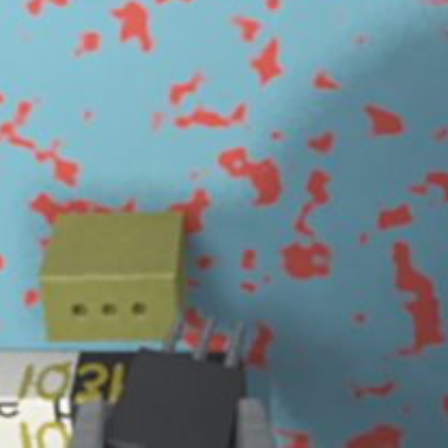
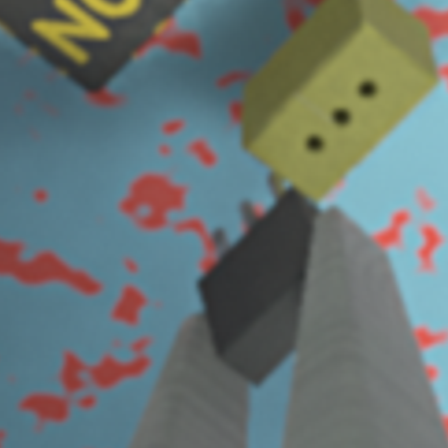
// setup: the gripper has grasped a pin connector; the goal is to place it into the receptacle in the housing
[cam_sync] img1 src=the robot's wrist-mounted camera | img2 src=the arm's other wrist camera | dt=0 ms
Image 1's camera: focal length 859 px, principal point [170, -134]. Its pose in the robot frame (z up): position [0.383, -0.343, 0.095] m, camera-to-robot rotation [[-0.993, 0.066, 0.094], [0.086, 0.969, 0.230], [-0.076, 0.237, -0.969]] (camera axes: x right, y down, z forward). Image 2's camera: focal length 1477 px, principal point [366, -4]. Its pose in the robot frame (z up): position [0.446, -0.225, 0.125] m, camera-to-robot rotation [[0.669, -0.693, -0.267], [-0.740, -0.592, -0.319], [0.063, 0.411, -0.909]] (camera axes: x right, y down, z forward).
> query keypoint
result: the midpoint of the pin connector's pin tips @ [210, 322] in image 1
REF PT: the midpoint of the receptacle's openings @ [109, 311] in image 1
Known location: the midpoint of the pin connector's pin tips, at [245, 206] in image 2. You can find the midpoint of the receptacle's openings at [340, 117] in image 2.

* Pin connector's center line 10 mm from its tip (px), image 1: [187, 389]
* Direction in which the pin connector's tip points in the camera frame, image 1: [0.28, -0.19, 0.94]
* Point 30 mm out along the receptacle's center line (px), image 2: [361, 330]
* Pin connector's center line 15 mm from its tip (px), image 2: [277, 288]
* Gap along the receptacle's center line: 1 mm
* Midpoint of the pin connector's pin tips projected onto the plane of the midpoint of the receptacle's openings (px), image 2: [246, 200]
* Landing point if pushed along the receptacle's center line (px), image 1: [210, 315]
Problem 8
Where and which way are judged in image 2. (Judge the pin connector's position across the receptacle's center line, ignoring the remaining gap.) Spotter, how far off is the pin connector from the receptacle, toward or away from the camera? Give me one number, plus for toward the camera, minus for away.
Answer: -8 mm
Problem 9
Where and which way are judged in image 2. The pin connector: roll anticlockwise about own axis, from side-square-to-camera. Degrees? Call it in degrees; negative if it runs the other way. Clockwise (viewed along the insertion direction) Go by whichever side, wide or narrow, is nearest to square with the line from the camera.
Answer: 26
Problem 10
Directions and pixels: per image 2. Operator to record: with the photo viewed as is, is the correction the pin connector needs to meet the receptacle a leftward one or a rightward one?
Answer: Rightward
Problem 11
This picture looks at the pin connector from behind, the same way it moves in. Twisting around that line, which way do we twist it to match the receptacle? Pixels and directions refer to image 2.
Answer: Counterclockwise.
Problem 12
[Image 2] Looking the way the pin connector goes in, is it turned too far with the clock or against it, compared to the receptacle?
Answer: With it
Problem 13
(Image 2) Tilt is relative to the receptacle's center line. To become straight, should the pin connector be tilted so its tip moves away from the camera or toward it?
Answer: It should be tilted so its tip moves toward the camera.
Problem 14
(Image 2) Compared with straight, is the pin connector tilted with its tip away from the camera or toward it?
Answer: It's tilted with its tip away from the camera.
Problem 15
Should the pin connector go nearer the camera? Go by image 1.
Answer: No
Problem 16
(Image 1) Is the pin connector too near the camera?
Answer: Yes
